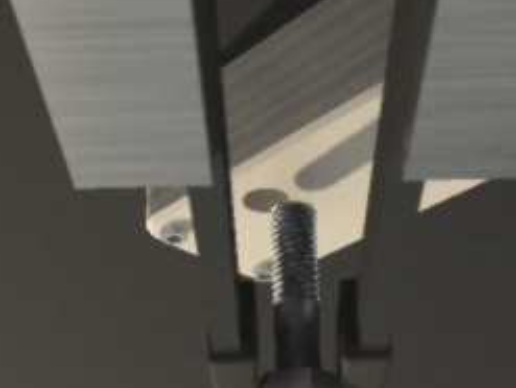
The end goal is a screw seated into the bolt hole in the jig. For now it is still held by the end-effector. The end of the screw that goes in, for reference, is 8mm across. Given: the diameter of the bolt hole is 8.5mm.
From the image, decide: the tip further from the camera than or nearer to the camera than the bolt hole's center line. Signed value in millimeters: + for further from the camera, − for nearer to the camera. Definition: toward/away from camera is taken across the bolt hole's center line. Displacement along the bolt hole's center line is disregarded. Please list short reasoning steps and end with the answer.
Tip at x=293, y=208, bolt hole at x=266, y=200
Gap along the axis ≈ 3.1 mm
Pushed straight in, it lands at x=293, y=193
Its miss has a component of 6.6 px nearer to the camera
Scale that way ≈ 2.91 px/mm
Offset = 6.6 / 2.91 = 2.3 mm
=> -2.3

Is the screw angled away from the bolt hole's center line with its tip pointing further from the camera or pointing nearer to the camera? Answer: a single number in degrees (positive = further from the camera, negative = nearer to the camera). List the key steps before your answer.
If it were straight, the screw would be seen about 60° from end-on
It's seen about 67° from end-on
Its tail end leans 67 - 60 = 7° further from the camera, so its tip points nearer to the camera
=> -7

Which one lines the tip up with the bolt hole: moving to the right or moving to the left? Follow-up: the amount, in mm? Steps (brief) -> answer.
Tip at x=293, y=208, bolt hole at x=266, y=200
Gap along the axis ≈ 3.1 mm
Pushed straight in, it lands at x=293, y=193
Its miss has a component of 27.2 px to the right
Scale that way ≈ 5.72 px/mm
Offset = 27.2 / 5.72 = 4.8 mm
=> left, 4.8 mm

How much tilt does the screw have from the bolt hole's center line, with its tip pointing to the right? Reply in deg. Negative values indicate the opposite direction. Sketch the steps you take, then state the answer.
Tip at x=293, y=208
30 mm back along its center line: x=298, y=376
If it were straight, that would be at x=298, y=370
The difference has a component of 0.0 px to the left
At about 6.13 px/mm, that's 0.0 / 6.13 = 0.0 mm
Its tail end leans asin(0.0 / 30) = 0° that way
=> 0

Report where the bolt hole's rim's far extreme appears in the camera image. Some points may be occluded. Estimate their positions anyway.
x=266, y=212

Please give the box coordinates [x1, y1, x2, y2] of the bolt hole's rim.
[242, 188, 290, 212]

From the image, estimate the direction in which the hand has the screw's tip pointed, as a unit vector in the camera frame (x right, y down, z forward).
[-0.01, -0.95, 0.30]

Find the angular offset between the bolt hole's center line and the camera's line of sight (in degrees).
60 deg

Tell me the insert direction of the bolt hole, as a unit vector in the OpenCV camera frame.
[-0.01, -0.92, 0.40]
